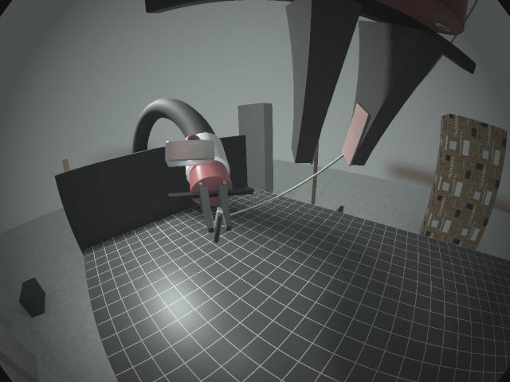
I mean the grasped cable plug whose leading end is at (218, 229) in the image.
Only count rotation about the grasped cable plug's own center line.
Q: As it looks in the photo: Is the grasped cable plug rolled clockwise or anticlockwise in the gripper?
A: Clockwise
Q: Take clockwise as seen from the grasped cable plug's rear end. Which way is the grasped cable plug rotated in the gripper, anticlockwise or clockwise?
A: Anticlockwise
